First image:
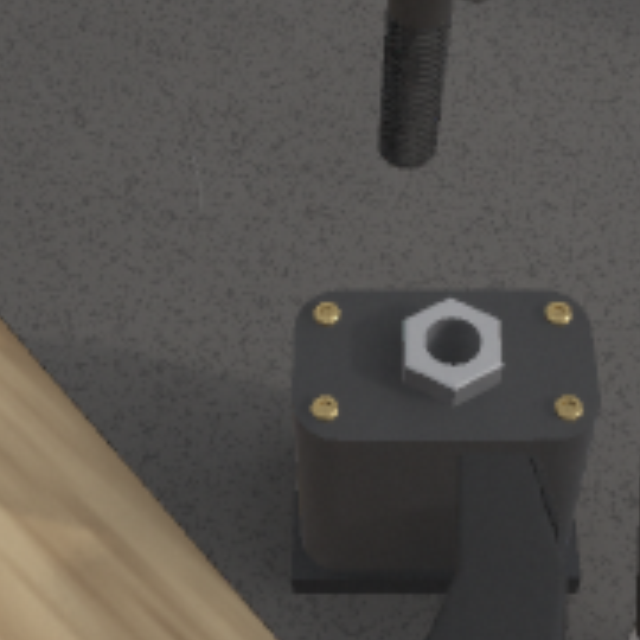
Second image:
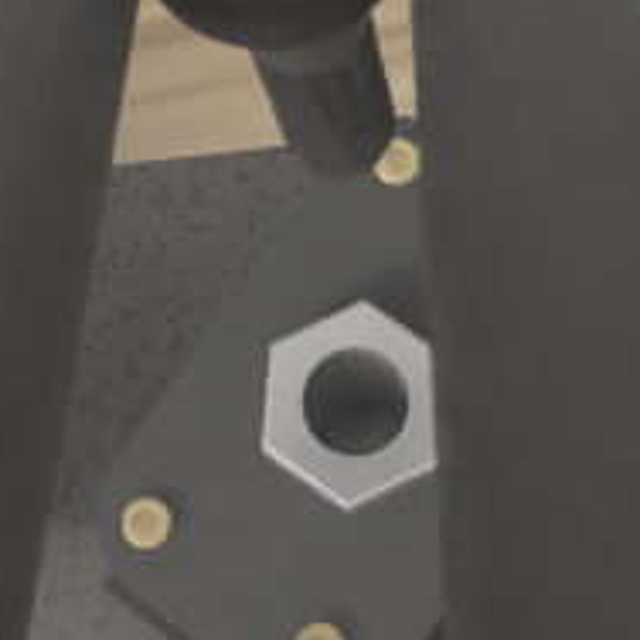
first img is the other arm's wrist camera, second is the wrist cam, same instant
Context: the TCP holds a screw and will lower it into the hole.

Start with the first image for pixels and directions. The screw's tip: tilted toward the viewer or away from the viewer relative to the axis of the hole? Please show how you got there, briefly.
Tip at (407,147)
20 mm back along its center line: (416,43)
If it were straight, that would be at (411,39)
The difference has a component of 3.8 px toward the viewer
At about 5.74 px/mm, that's 3.8 / 5.74 = 0.7 mm
Its back end leans asin(0.7 / 20) = 2° that way, so its tip points away from the viewer
Answer: away

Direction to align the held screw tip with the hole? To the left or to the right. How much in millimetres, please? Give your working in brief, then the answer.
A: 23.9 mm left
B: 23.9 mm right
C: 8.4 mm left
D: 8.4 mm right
Tip at (407,147), hole at (452,341)
Gap along the axis ≈ 54.2 mm
Pushed straight in, it lands at (398,371)
Its miss has a component of 51.9 px to the left
Scale that way ≈ 6.17 px/mm
Offset = 51.9 / 6.17 = 8.4 mm
Answer: D

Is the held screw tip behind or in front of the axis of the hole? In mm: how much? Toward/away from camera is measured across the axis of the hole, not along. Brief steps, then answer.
Tip at (407,147), hole at (452,341)
Gap along the axis ≈ 54.2 mm
Pushed straight in, it lands at (398,371)
Its miss has a component of 33.6 px toward the viewer
Scale that way ≈ 5.17 px/mm
Offset = 33.6 / 5.17 = 6.5 mm
Answer: in front, 6.5 mm

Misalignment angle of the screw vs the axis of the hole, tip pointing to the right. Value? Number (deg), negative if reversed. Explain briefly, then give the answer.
Tip at (407,147)
20 mm back along its center line: (416,43)
If it were straight, that would be at (411,39)
The difference has a component of 5.5 px to the right
At about 8.18 px/mm, that's 5.5 / 8.18 = 0.7 mm
Its back end leans asin(0.7 / 20) = 2° that way, so its tip points to the left
Answer: -2

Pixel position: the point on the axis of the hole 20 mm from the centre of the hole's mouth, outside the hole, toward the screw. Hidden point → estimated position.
(459,267)

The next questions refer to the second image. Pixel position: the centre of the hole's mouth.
(355,401)

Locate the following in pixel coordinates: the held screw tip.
(339,124)

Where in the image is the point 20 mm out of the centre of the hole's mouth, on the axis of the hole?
(349,363)

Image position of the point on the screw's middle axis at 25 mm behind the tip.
(306,19)

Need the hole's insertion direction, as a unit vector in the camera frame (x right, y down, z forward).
[0.04, 0.37, 0.93]

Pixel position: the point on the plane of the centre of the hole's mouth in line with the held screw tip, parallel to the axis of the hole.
(359,280)
